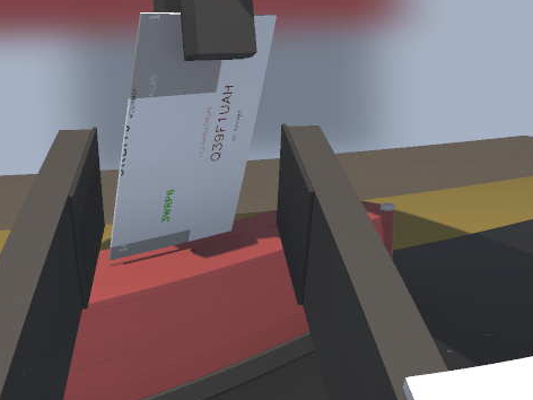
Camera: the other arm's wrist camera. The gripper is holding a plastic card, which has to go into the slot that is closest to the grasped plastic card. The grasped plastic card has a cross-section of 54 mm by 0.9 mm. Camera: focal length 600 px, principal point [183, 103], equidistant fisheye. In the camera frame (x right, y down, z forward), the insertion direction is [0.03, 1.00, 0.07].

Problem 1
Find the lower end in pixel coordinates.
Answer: [173, 244]
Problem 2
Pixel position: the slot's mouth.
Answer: [186, 248]
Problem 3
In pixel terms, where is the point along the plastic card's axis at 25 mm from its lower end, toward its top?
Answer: [184, 185]
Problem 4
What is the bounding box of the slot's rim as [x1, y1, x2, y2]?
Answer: [122, 233, 243, 264]
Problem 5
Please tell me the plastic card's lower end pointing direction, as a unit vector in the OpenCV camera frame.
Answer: [-0.15, 0.93, 0.33]
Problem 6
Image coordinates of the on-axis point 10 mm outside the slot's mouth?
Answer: [186, 222]
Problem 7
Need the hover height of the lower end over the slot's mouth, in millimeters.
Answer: 3
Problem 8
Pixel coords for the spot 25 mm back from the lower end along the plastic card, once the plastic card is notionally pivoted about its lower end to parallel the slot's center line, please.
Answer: [171, 178]
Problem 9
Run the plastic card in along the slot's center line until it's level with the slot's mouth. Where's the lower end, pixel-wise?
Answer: [174, 251]
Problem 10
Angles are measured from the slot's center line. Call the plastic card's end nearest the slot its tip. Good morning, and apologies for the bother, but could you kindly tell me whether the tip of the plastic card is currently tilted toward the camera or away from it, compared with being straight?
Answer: Away
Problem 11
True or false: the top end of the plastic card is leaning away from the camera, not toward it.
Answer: False
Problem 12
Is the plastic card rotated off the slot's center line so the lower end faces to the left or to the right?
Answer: Left
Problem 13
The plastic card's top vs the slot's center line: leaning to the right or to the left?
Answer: Right
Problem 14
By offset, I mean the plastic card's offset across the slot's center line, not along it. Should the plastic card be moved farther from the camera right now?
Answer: Yes
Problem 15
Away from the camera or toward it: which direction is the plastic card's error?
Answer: Toward the camera.
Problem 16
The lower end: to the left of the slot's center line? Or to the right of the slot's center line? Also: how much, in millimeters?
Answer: 5 mm left
